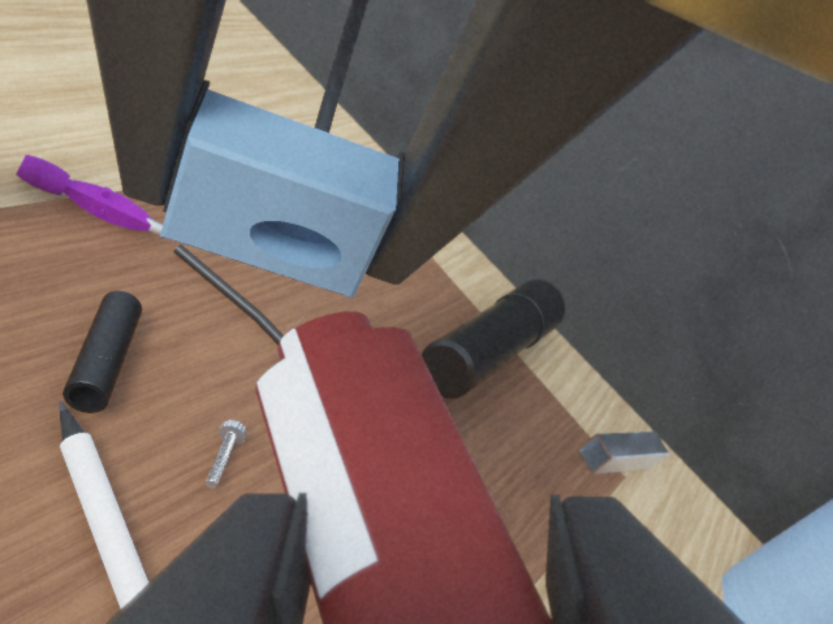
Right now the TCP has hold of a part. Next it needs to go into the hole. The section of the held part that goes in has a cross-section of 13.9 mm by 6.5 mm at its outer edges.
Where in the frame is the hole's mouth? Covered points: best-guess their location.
(295, 244)
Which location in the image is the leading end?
(322, 332)
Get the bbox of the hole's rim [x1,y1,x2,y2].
[249, 220, 341, 267]
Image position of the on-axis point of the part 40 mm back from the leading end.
(410, 559)
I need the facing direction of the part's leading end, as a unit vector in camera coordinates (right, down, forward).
[-0.33, -0.63, 0.71]
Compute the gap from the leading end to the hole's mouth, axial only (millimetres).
18.9 mm
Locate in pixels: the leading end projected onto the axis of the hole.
(280, 322)
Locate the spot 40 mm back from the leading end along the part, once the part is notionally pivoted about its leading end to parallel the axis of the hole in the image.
(288, 570)
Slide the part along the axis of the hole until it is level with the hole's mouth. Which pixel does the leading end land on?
(333, 254)
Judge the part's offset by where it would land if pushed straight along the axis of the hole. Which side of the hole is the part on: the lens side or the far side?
the far side
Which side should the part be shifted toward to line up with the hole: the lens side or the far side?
the lens side
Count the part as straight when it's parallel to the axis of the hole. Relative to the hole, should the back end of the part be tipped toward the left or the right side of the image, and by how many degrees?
Toward the left side, 20 degrees
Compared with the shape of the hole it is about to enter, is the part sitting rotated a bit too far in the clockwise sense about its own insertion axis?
No
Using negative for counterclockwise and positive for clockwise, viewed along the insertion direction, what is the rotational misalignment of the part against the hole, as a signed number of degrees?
-32°
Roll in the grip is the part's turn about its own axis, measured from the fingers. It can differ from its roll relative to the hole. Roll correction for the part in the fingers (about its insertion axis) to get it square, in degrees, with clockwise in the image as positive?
9°
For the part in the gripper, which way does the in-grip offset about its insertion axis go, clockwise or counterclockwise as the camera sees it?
counterclockwise
